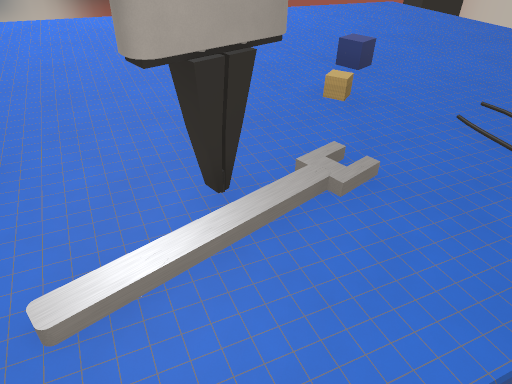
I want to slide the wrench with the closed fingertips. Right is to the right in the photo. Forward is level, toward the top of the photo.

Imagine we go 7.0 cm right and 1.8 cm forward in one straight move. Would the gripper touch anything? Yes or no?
Yes
